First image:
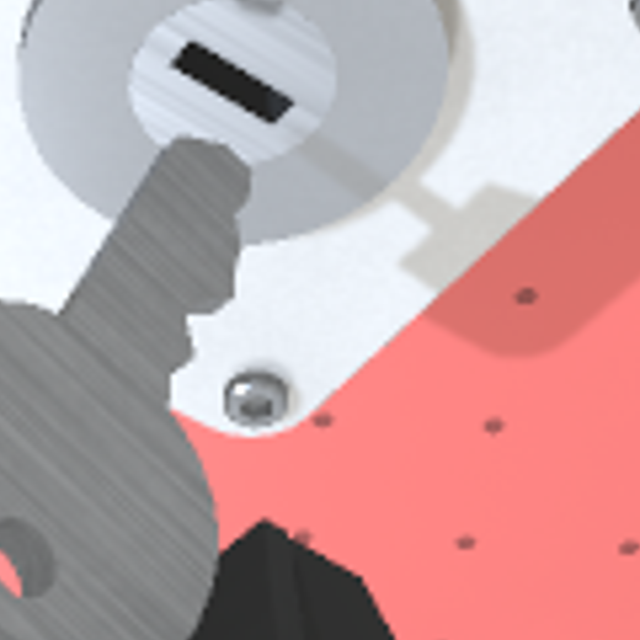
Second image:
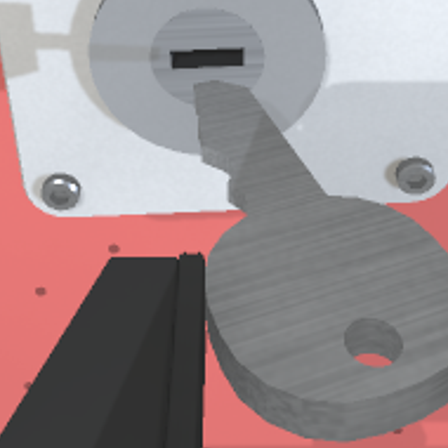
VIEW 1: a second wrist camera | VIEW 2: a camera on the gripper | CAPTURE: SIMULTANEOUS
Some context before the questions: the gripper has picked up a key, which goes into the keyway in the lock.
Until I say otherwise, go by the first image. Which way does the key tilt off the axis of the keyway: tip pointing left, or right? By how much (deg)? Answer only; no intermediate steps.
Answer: right, 19.5°

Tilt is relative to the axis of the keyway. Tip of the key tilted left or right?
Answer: Right

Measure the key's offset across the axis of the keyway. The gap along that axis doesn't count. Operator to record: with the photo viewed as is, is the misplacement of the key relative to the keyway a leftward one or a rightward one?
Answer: Leftward

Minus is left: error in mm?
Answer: -0.9 mm

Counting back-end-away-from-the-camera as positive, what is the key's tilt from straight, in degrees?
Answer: -9.1 degrees

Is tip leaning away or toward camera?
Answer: away

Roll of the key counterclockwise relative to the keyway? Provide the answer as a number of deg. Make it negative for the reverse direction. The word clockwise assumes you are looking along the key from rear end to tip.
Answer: -3.2

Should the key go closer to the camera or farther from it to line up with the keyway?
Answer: Closer
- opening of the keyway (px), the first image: (232, 83)
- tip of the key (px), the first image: (229, 164)
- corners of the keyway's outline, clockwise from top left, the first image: (191, 38), (296, 101), (272, 126), (168, 64)
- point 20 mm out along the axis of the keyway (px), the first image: (258, 275)
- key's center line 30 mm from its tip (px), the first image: (70, 451)
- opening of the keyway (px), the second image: (207, 58)
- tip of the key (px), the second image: (204, 89)
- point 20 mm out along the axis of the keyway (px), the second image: (200, 177)
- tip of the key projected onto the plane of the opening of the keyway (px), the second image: (206, 49)
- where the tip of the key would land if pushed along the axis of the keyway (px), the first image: (220, 95)

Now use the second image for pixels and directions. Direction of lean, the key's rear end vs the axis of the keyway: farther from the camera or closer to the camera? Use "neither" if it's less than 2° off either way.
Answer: closer

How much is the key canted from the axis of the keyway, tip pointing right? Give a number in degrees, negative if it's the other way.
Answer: -19.1

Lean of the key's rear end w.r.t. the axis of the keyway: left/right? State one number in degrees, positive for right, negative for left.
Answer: 19.1
